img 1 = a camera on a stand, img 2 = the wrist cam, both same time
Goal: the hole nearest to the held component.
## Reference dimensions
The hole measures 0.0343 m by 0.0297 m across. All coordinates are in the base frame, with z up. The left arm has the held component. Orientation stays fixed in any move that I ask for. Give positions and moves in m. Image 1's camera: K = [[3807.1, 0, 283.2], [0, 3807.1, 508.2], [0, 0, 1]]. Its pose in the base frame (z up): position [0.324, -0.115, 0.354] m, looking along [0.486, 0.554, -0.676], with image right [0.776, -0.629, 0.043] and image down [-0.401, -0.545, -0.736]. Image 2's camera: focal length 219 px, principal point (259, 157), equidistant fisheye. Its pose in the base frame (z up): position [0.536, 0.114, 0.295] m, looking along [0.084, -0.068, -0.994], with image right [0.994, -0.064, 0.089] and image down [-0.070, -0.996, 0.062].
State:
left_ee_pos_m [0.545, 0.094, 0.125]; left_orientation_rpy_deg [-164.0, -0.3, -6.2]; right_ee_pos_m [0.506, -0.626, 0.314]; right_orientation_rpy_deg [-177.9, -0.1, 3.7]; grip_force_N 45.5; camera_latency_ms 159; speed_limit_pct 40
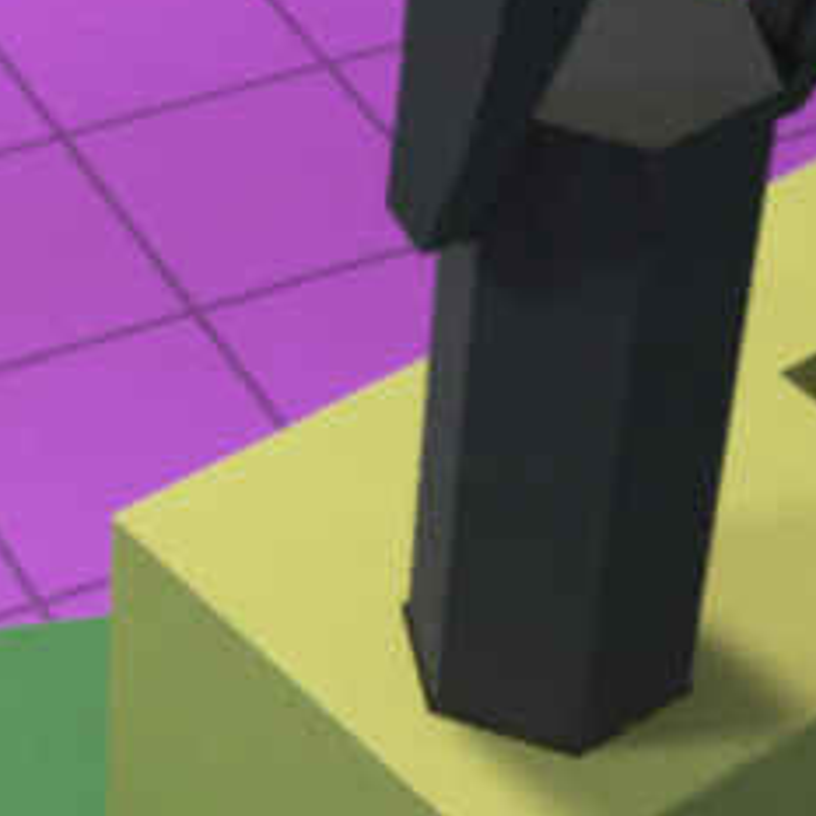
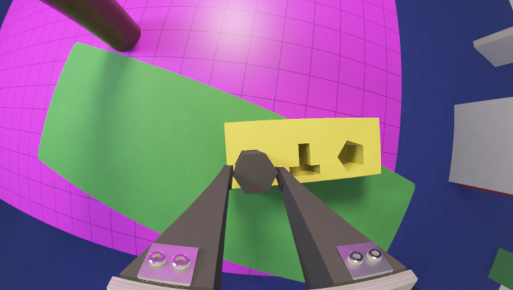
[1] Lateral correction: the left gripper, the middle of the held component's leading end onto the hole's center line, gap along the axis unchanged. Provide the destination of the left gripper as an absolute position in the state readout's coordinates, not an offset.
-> [0.545, 0.094, 0.125]
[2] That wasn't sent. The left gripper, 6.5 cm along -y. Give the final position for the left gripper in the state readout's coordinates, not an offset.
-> [0.545, 0.029, 0.125]
